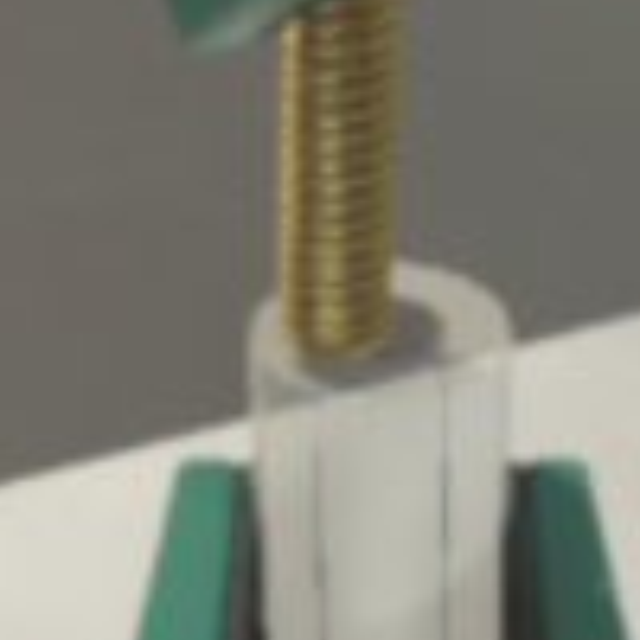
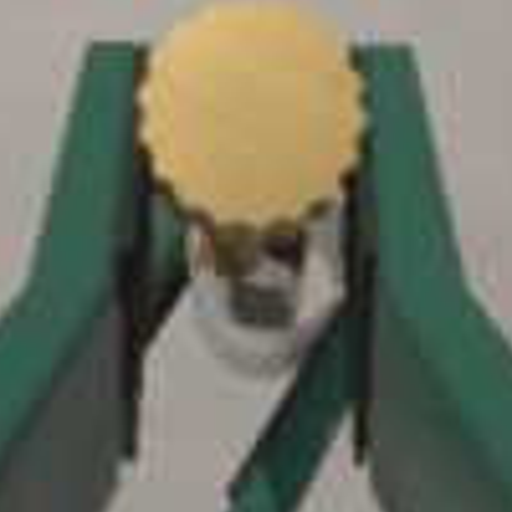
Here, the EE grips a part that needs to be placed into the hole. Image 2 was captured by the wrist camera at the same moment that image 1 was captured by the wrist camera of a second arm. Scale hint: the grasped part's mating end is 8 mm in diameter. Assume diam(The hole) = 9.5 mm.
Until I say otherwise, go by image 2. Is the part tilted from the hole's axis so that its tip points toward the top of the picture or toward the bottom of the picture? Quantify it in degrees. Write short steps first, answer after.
Tip at (230, 243)
50 mm back along its center line: (249, 127)
If it were straight, that would be at (226, 120)
The difference has a component of 6.2 px toward the bottom of the picture
At about 11.71 px/mm, that's 6.2 / 11.71 = 0.5 mm
Its rear end leans asin(0.5 / 50) = 1° that way, so its tip points toward the top of the picture
Answer: Up, 1°
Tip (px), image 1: (334, 331)
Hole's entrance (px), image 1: (380, 329)
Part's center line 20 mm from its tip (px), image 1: (342, 66)
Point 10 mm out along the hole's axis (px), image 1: (379, 203)
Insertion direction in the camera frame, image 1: [0.01, 0.94, 0.33]
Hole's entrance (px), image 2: (267, 242)
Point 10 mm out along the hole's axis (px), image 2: (268, 222)
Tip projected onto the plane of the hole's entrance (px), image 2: (230, 246)
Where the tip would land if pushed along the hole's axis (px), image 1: (334, 350)
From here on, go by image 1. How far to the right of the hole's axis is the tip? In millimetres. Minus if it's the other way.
-3.2
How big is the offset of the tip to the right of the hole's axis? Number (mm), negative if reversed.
-3.2
